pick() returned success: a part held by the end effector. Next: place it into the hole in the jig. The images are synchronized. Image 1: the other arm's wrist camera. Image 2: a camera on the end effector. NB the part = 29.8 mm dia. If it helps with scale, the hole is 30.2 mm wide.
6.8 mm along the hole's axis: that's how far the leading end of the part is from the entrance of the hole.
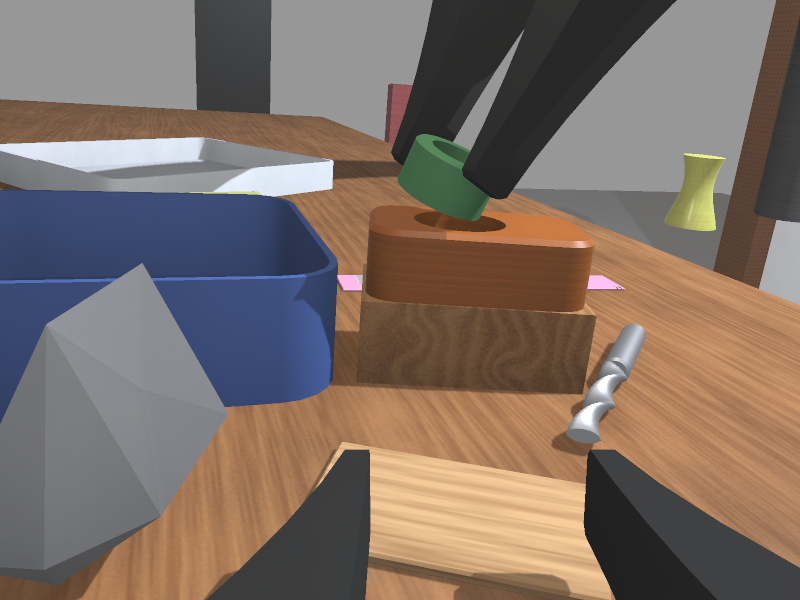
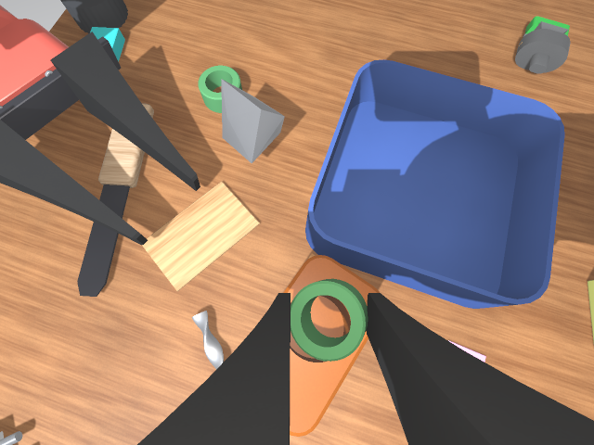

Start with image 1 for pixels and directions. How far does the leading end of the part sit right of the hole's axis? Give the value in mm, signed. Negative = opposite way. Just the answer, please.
-8
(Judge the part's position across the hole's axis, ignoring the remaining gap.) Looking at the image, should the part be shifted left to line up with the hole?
No
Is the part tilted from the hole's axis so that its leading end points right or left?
left
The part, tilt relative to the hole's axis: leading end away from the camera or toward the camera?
away
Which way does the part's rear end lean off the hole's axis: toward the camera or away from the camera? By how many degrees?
toward, 6°
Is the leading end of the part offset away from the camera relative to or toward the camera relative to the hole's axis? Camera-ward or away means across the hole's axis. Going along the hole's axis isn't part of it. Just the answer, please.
away
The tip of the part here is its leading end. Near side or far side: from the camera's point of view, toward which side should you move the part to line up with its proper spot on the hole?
Near side
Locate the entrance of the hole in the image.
(459, 221)
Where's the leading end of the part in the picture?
(439, 197)
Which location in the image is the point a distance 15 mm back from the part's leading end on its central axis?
(459, 155)
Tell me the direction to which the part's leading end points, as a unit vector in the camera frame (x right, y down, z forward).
[-0.40, 0.82, 0.41]
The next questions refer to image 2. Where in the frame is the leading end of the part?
(332, 314)
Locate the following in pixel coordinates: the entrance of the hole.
(316, 325)
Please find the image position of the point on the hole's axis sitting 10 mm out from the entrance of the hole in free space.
(318, 325)
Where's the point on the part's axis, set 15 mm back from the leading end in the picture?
(325, 320)
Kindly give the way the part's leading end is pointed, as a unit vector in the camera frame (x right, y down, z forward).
[0.30, 0.11, 0.95]
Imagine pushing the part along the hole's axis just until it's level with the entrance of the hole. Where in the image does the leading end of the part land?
(330, 314)
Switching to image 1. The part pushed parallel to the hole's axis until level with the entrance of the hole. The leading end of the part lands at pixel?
(437, 218)
